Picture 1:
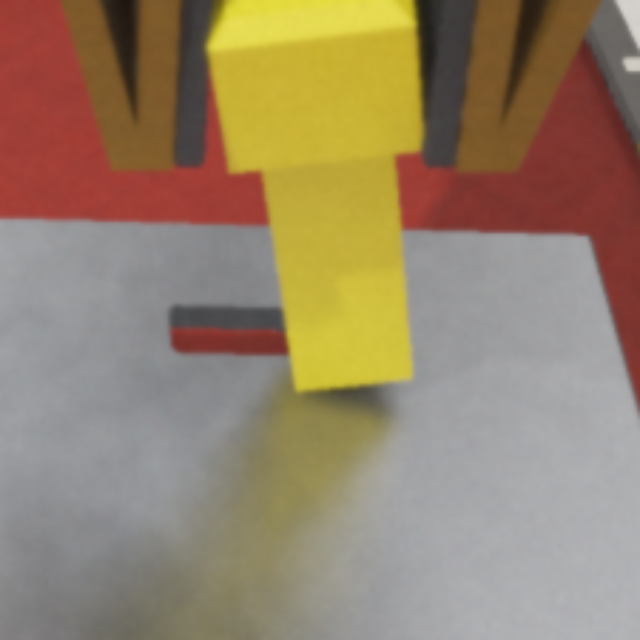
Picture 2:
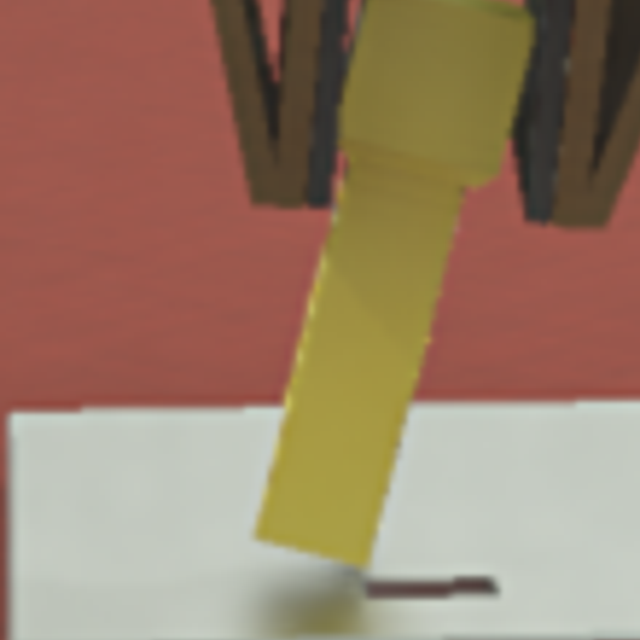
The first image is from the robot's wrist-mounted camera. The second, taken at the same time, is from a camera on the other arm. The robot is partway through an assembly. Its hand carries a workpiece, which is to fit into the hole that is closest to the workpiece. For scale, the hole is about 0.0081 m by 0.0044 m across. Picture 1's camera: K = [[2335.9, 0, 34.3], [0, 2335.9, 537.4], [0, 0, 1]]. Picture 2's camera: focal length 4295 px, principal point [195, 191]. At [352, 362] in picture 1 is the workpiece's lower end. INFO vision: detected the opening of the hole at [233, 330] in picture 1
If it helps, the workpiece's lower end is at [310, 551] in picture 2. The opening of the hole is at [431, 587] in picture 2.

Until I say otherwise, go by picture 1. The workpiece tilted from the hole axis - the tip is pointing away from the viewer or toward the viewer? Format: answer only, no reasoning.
Away
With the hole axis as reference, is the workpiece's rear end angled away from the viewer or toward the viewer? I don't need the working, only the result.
Toward
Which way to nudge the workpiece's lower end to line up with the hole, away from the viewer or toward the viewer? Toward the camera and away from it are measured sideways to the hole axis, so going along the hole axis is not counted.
Away
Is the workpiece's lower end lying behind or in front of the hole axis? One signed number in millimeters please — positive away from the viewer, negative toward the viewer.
-2.0
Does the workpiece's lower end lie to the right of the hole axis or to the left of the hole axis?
Right
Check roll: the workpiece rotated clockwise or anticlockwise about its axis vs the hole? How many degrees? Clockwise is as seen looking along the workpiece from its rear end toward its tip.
Clockwise, 3°
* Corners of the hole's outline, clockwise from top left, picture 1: [166, 304], [292, 308], [300, 356], [171, 353]
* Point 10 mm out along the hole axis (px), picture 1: [255, 209]
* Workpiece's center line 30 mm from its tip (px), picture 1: [311, 18]
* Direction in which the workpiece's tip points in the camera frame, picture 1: [0.18, 0.52, 0.83]
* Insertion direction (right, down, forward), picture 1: [-0.07, 0.65, 0.75]
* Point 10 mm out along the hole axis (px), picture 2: [431, 423]
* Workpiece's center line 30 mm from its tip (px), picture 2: [432, 67]
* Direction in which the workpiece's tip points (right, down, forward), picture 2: [-0.24, 0.97, 0.03]
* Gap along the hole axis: 1.3 mm
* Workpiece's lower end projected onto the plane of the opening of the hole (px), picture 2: [310, 572]
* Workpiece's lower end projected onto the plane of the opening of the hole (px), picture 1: [349, 377]
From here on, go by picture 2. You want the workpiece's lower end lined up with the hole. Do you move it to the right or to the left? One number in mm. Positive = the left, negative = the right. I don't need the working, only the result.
-7.2
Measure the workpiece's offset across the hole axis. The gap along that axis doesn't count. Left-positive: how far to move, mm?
-7.2 mm
